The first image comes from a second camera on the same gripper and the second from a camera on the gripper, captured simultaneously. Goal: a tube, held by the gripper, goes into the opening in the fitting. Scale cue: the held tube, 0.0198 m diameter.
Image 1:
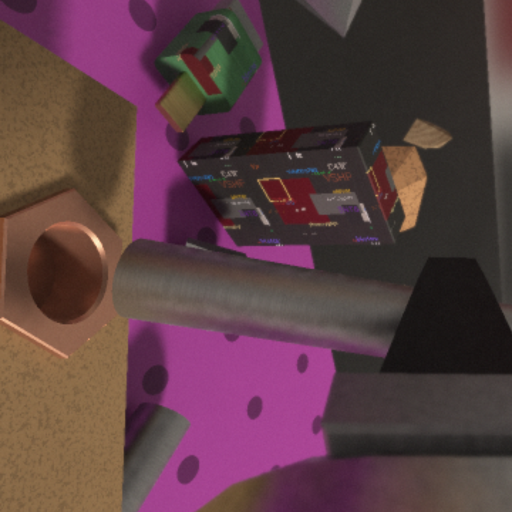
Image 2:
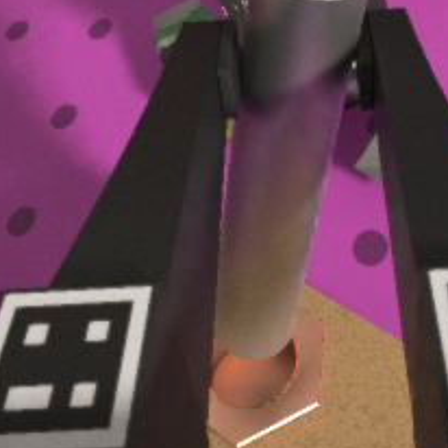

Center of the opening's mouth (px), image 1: [72, 273]
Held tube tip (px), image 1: [135, 278]
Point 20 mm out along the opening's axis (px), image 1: [156, 274]
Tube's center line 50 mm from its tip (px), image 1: [340, 312]
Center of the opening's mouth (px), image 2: [249, 356]
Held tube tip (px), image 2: [252, 320]
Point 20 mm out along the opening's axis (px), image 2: [240, 310]
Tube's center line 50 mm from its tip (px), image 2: [277, 174]
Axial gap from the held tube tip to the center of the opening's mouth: 13.5 mm
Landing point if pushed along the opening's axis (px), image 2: [258, 350]
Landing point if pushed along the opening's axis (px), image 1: [79, 277]
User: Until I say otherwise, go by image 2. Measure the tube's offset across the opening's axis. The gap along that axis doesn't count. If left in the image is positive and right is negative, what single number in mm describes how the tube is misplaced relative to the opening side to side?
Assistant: -2.4 mm
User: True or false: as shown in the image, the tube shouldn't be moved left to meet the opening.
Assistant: False
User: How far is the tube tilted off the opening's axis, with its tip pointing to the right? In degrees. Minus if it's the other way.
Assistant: -11.8
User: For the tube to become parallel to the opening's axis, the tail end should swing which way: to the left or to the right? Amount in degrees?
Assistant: Left, 11.8 degrees
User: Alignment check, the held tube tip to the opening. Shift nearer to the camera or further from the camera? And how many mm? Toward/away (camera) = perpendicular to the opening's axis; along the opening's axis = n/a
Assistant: Nearer, 0.9 mm
